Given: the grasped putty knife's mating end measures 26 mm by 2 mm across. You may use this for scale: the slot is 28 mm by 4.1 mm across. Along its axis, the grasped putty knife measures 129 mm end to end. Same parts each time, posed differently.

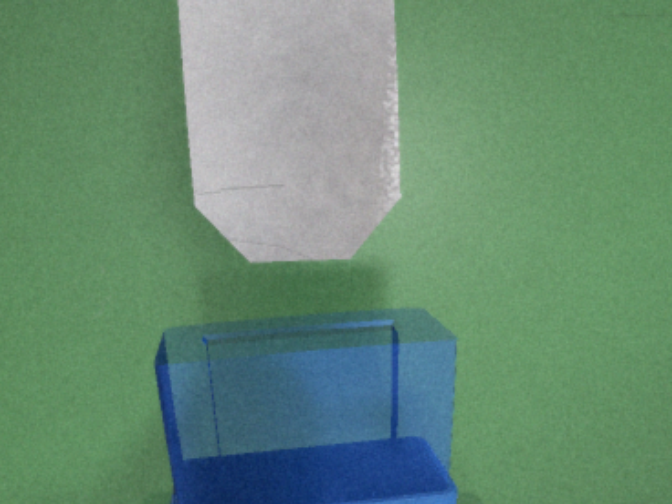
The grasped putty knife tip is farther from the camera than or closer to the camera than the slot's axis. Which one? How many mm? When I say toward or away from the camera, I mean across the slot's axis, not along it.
7.0 mm closer
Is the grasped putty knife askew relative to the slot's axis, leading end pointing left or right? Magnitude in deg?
0°
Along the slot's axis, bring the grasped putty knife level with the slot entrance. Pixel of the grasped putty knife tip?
(304, 346)
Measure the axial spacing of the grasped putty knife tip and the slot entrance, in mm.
12.0

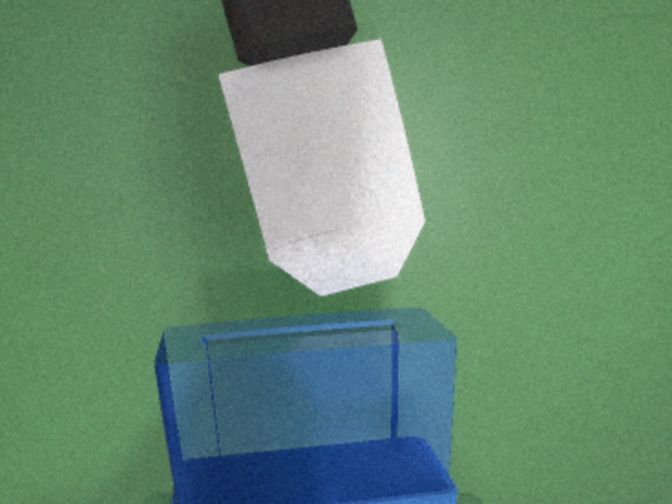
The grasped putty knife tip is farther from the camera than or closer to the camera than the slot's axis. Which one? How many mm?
13.3 mm farther
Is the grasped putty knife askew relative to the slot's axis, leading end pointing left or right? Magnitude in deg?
12° right
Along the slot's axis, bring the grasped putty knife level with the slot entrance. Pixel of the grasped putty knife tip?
(359, 306)
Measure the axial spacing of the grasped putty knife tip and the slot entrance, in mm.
3.5
